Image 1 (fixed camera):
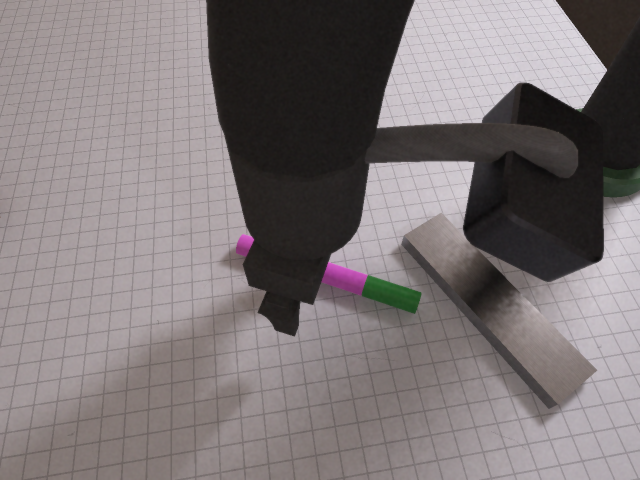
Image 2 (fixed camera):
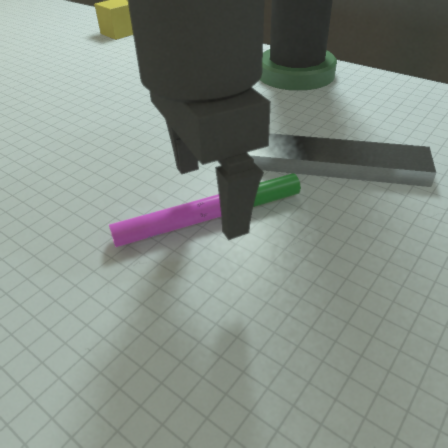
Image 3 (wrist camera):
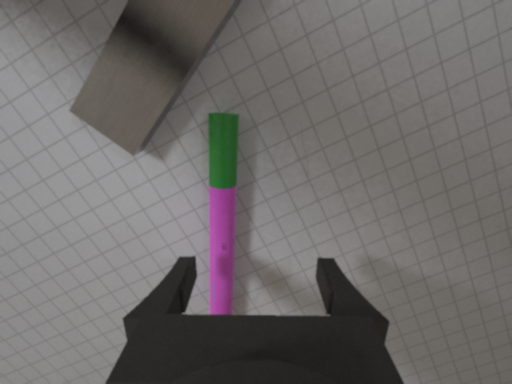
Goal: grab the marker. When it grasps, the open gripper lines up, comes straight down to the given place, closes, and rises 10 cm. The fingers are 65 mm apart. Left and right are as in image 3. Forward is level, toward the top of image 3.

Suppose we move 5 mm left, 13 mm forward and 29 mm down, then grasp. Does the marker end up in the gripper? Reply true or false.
true

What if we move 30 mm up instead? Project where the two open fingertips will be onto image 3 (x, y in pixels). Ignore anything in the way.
(181, 306) and (329, 308)

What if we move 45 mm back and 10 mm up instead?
(198, 344) and (313, 345)
